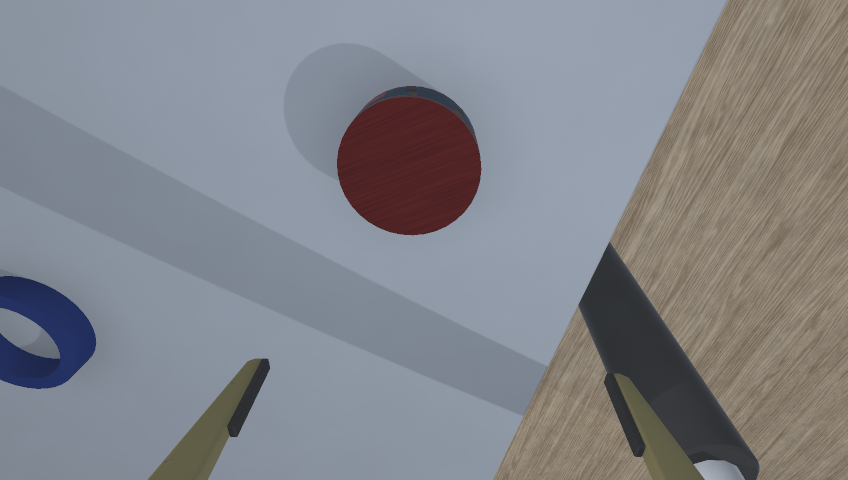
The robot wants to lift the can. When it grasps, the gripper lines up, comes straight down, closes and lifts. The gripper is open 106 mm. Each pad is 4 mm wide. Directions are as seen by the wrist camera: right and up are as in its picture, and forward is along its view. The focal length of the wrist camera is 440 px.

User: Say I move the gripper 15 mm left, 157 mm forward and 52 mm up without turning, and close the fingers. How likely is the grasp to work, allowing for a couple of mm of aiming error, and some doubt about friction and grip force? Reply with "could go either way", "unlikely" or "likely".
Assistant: unlikely

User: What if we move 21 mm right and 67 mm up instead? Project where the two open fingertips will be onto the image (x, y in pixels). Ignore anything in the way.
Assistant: (335, 155) and (672, 164)

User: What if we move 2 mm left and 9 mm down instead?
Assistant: (263, 391) and (597, 406)

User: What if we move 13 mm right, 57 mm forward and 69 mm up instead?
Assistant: (343, 174) and (581, 181)

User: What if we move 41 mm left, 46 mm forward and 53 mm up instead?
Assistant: (211, 207) and (461, 215)

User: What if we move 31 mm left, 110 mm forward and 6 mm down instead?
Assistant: (283, 319) and (469, 326)

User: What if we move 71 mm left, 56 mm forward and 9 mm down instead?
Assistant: (155, 347) and (391, 356)
